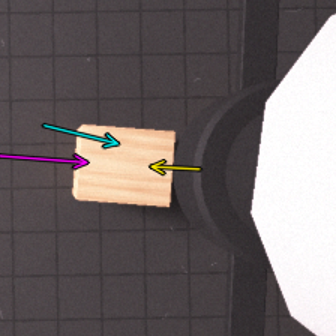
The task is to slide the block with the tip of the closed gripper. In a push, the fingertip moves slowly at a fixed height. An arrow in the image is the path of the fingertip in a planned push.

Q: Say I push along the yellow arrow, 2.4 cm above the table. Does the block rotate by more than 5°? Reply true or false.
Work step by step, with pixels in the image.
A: The push goes from (199, 169) to (151, 166).
In the image, it goes mostly left.
The center of mass is at (119, 165).
The push's line passes through the center of mass.
Pushing left, through the center of mass, slides it with almost no turn.
Answer: false
